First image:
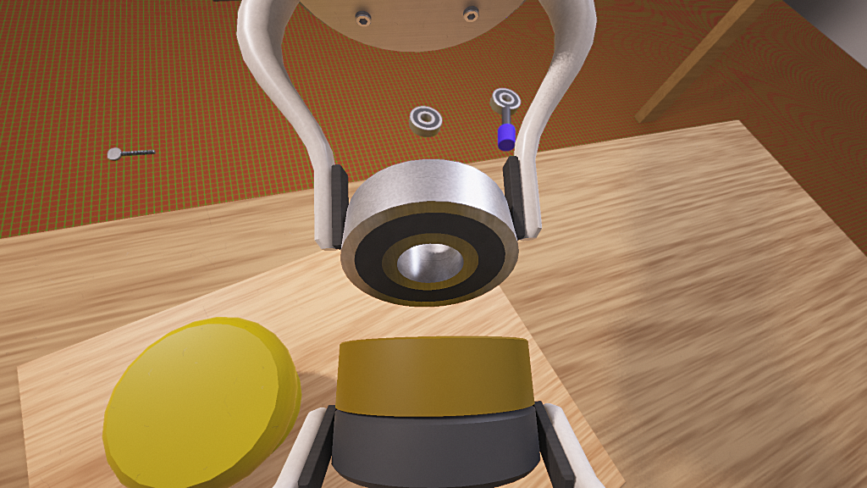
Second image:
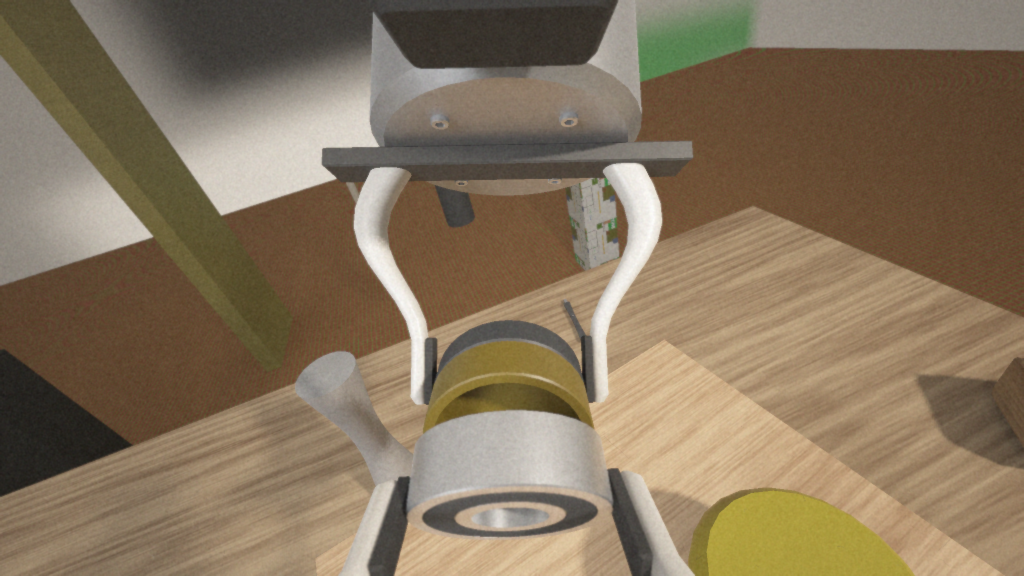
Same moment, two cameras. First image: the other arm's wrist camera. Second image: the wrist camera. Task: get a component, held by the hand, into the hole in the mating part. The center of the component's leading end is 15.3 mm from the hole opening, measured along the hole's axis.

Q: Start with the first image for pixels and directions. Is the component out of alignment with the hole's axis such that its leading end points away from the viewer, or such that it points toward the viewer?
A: toward

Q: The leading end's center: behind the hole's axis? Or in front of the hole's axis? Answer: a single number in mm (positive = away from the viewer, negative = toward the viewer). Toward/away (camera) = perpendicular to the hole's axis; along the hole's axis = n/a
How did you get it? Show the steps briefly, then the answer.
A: The first image: leading end at [430, 264], hole at [433, 342]
The second image: leading end at [508, 452], hole at [508, 441]
Let g be the gap along the axis, d the offset away from the first image's camera, and s the offset to the right in the first image
s ≈ -0.5 mm
In the first image it looks 16.0 mm out along the axis: 1.0 g - 0.05 d = 16.0
In the second image it looks 2.2 mm out along the axis: 0.75 g + 0.66 d + 0.02 s = 2.2
Solving: g = 15.3 mm, d = -14.0 mm
So: -14.0
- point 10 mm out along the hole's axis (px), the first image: [433, 300]
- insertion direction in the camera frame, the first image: [0.02, 0.94, -0.33]
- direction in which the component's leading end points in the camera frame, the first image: [0.05, 0.78, -0.63]
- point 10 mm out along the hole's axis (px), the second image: [508, 475]
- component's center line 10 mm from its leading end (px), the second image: [510, 507]
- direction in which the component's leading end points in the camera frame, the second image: [-0.04, -0.73, 0.68]
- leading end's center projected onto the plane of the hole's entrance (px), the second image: [509, 399]
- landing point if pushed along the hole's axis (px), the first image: [431, 338]

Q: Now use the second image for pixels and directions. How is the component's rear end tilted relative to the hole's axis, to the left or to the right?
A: right

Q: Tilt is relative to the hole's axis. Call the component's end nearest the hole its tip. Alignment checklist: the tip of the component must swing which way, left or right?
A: right
